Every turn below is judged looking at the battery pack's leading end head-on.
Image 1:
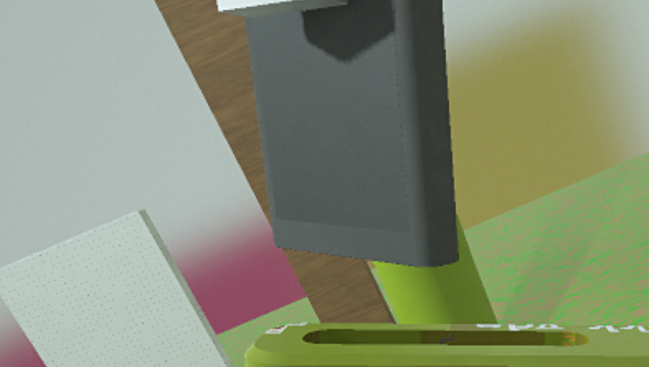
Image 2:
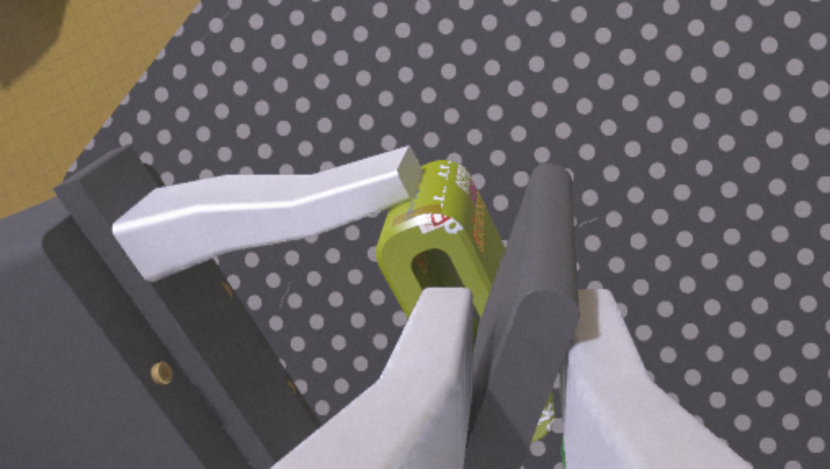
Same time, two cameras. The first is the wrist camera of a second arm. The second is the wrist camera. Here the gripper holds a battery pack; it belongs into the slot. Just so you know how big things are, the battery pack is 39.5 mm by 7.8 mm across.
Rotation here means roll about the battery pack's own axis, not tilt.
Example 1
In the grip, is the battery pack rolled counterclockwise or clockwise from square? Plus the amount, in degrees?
17° counterclockwise
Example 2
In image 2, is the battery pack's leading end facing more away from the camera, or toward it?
away
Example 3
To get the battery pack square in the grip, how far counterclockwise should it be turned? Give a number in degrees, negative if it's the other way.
-17
